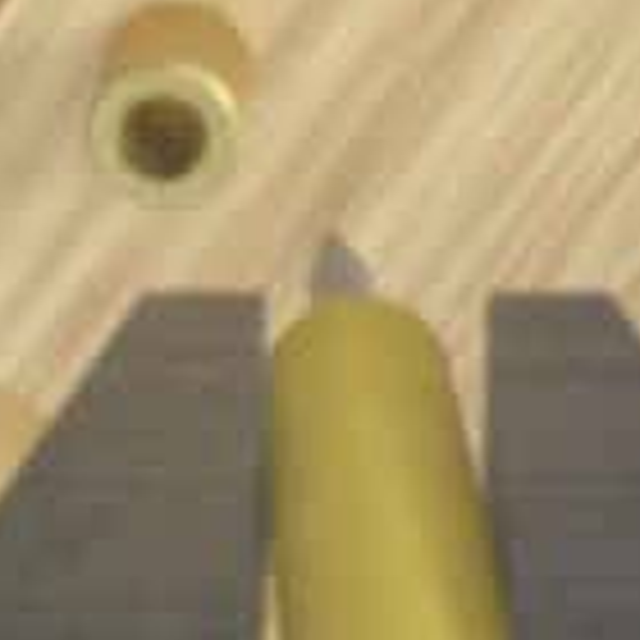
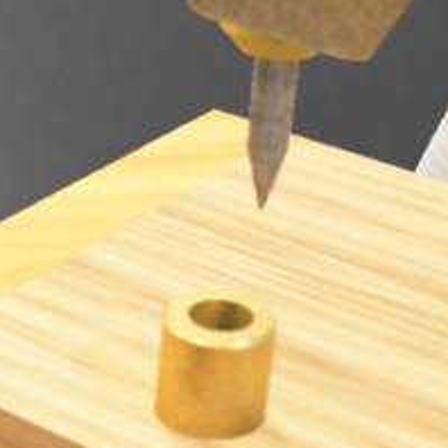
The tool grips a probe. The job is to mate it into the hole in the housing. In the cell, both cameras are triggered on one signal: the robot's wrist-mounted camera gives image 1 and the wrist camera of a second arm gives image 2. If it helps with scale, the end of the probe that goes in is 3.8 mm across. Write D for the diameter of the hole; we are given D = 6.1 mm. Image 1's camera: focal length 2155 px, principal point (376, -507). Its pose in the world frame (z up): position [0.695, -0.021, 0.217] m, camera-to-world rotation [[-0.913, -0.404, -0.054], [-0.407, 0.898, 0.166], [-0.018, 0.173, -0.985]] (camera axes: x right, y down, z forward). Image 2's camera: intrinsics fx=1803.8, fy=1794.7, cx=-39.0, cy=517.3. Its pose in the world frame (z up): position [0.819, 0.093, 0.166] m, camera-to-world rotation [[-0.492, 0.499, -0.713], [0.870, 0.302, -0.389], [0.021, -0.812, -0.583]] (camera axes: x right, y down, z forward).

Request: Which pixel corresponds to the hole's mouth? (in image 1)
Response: (162, 138)

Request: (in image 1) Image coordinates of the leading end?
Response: (331, 231)

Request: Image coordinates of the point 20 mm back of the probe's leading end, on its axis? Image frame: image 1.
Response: (361, 421)

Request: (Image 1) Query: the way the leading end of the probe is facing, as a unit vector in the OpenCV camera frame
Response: [-0.10, -0.16, 0.98]

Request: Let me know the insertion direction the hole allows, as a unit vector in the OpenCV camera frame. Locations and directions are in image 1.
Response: [0.02, -0.17, 0.98]

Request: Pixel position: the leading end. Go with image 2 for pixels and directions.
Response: (260, 208)

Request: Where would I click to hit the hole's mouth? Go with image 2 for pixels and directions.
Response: (220, 315)

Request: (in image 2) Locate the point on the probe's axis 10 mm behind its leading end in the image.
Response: (272, 102)

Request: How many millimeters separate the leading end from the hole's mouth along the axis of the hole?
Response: 5.4 mm

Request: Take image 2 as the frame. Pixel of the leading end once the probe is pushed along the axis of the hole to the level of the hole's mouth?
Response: (254, 260)

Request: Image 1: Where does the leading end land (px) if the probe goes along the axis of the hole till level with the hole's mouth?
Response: (334, 188)

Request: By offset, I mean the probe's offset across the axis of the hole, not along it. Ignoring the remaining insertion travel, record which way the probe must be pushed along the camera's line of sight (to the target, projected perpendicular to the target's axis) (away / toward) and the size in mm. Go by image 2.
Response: Toward, 11.3 mm

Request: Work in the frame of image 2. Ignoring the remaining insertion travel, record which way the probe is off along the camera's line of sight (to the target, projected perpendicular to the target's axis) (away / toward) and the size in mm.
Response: Away, 11.3 mm

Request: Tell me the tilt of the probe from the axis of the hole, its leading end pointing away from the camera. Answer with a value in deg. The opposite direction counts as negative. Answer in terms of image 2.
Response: -6.7

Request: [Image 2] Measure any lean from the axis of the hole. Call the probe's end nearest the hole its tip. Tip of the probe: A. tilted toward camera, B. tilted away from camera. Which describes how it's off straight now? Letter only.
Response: A

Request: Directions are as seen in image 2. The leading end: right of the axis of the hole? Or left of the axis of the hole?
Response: right

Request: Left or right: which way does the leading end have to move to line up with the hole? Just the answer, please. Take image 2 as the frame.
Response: left
